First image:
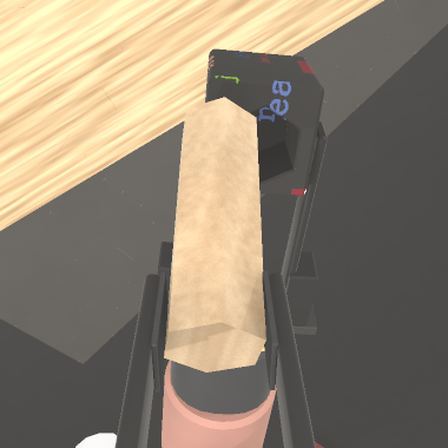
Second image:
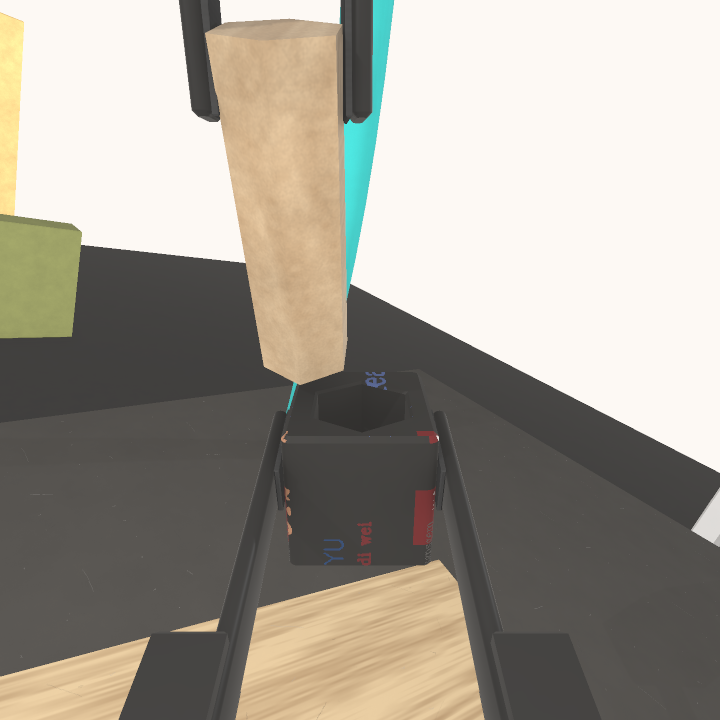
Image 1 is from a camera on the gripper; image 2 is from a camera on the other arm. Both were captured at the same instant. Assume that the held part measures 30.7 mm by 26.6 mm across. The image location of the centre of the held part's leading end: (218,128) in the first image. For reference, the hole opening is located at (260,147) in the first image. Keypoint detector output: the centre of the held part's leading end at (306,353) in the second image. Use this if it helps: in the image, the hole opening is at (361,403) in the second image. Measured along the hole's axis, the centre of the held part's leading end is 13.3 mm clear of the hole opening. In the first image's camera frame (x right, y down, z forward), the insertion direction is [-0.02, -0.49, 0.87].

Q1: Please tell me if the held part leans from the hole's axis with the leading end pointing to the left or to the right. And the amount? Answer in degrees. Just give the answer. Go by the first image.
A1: 4° right
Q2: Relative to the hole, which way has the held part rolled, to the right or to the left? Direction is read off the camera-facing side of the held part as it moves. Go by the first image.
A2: Right
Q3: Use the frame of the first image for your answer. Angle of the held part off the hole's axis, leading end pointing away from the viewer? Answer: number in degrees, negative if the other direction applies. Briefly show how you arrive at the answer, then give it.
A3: If it were straight, the held part would be seen about 21° from end-on
It's seen about 41° from end-on
Its tail end leans 41 - 21 = 20° away from the viewer, so its leading end points toward the viewer
Answer: -20
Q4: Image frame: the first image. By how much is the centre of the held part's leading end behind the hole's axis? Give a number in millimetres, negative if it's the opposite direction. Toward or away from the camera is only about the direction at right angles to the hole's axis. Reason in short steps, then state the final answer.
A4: The first image: leading end at (218,128), hole at (260,147)
The second image: leading end at (306,353), hole at (361,403)
Let g be the gap along the axis, d the offset away from the first image's camera, and s the offset to the right in the first image
s ≈ -15.8 mm
In the first image it looks -10.4 mm out along the axis: 0.39 g + 0.92 d + 0.08 s = -10.4
In the second image it looks 17.2 mm out along the axis: 0.89 g - 0.44 d + 0.1 s = 17.2
Solving: g = 13.4 mm, d = -15.6 mm
Answer: -15.6
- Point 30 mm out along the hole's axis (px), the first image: (266,178)
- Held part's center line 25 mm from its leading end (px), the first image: (217,175)
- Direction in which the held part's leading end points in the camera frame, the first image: [0.01, -0.76, 0.65]
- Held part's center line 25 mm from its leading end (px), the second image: (301,292)
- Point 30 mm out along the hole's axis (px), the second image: (361,316)
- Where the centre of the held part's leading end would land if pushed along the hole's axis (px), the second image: (308,388)
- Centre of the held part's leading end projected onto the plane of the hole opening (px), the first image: (218,116)
